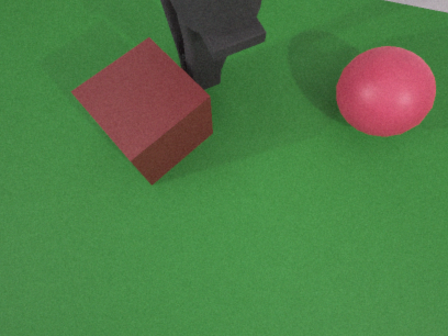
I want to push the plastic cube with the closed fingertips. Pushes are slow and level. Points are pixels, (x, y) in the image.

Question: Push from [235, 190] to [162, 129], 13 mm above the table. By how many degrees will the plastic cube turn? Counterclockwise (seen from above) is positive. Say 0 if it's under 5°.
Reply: 0
